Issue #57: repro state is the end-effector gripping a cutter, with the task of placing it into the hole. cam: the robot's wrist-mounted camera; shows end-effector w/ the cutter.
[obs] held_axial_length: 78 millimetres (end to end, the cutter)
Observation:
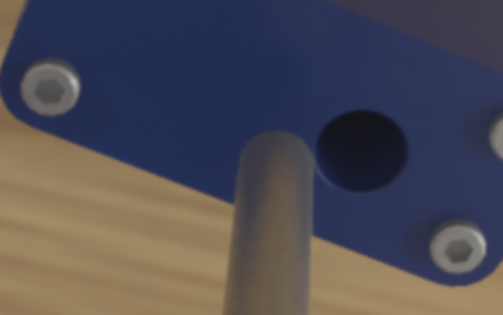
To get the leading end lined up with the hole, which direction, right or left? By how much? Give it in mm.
right, 8.6 mm

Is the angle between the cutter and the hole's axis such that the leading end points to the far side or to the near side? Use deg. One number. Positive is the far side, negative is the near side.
0

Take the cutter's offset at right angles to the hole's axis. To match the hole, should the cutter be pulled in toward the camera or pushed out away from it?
Pushed out

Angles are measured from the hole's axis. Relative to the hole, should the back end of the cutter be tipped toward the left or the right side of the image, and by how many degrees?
Toward the right side, 2 degrees

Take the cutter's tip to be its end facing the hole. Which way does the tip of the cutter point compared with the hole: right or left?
Right
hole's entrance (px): (361, 152)
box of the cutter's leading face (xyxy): [247, 133, 306, 186]
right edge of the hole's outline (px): (407, 150)
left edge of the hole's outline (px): (315, 154)
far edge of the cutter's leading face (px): (278, 186)
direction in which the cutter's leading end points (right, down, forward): [0.01, -0.32, 0.95]
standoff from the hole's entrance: 9.3 mm
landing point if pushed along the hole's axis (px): (277, 115)
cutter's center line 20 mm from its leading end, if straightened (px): (275, 274)
